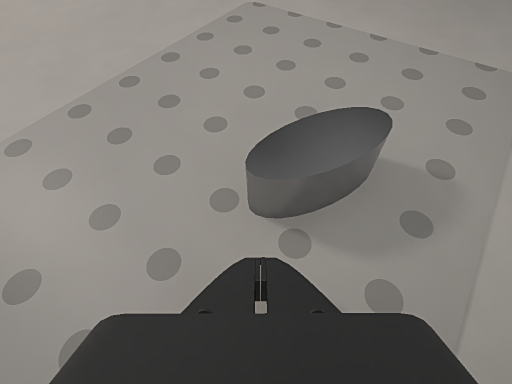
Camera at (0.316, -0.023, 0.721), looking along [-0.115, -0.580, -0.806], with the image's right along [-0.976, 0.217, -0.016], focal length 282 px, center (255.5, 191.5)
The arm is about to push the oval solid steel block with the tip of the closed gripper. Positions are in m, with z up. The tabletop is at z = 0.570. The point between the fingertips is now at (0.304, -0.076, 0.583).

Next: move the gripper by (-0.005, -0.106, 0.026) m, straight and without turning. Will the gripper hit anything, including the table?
Yes
